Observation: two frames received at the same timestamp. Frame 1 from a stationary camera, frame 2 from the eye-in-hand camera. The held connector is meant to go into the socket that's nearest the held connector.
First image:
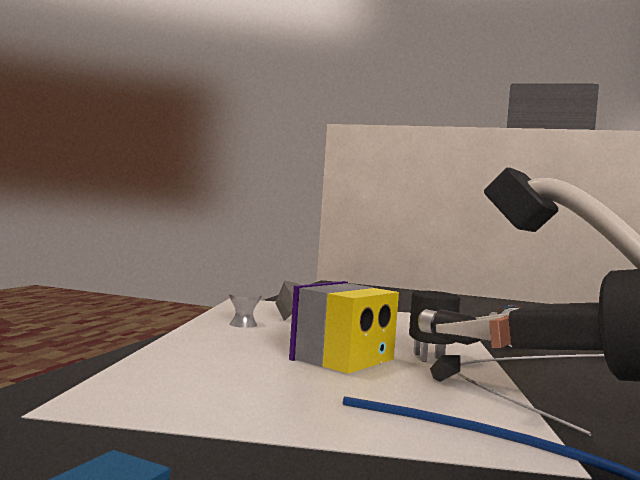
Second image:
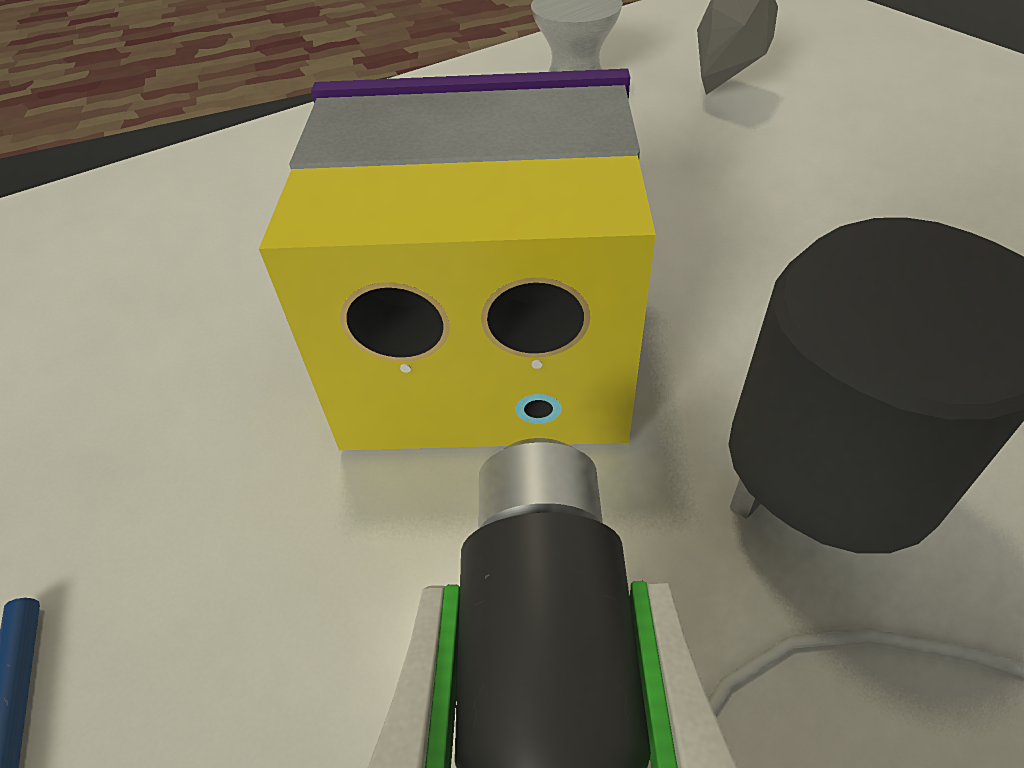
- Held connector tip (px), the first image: (421, 319)
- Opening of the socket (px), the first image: (384, 316)
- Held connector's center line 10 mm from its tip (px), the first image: (433, 322)
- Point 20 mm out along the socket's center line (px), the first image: (407, 320)
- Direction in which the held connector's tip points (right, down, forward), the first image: [-0.80, -0.11, 0.60]
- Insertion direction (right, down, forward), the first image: [-0.78, -0.08, 0.62]
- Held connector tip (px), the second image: (536, 461)
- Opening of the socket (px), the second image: (535, 319)
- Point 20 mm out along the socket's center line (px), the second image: (537, 407)
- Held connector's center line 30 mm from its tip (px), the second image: (548, 683)
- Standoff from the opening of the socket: 32.2 mm
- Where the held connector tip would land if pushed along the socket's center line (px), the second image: (533, 308)
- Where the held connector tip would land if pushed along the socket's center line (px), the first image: (384, 312)

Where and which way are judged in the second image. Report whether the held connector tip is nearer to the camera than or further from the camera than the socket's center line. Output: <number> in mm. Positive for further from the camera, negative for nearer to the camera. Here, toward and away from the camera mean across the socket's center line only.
-2.6

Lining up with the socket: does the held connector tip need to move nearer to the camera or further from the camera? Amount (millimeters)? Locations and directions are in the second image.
Further, 2.6 mm

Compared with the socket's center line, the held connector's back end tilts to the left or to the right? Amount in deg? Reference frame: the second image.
Right, 1 degree

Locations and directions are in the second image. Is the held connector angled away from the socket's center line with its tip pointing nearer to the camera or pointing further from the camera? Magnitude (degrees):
Nearer, 2 degrees

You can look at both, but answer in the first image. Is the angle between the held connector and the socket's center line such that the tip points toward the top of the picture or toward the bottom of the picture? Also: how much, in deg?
Up, 1 degree

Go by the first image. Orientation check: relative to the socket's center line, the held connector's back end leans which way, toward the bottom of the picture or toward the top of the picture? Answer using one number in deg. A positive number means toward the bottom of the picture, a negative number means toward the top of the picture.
1

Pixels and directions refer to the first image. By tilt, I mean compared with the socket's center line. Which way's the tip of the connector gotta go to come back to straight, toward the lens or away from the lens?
Away

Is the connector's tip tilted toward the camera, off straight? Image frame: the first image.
Yes.
